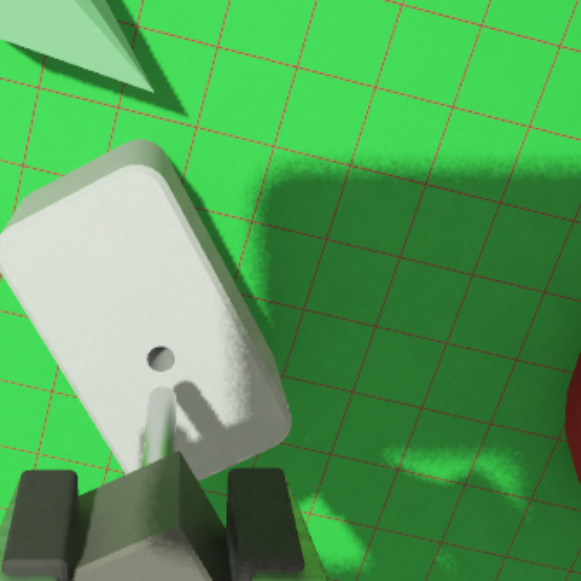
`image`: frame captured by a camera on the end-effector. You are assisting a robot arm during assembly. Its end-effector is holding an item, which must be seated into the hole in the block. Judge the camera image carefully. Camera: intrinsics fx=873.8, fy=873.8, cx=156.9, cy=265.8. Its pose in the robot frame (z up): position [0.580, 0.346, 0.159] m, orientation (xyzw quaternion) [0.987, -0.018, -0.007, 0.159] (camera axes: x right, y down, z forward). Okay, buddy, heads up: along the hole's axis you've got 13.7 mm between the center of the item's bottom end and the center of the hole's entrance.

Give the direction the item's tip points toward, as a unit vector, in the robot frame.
[0.02, 0.00, -1.00]
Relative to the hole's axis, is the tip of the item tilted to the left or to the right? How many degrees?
1.4° right
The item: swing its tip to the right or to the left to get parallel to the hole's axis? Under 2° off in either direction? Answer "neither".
neither
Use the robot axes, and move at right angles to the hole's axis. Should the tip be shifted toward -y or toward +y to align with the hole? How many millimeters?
0.6 mm +y
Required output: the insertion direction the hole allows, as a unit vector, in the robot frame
[0.00, 0.00, -1.00]
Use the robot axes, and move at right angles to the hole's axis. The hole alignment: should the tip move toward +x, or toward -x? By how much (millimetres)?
0.2 mm -x
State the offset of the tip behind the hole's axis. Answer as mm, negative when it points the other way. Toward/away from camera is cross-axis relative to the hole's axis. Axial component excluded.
0.6
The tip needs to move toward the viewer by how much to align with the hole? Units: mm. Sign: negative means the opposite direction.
0.6
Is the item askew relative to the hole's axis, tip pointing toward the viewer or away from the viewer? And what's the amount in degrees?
0.1° toward
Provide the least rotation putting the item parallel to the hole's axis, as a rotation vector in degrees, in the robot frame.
[0, 1, 0]
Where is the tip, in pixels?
[162, 399]
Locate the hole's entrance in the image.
[161, 359]
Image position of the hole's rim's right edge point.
[174, 359]
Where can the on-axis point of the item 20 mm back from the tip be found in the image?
[158, 469]
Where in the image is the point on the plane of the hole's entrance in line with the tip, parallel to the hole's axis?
[162, 362]
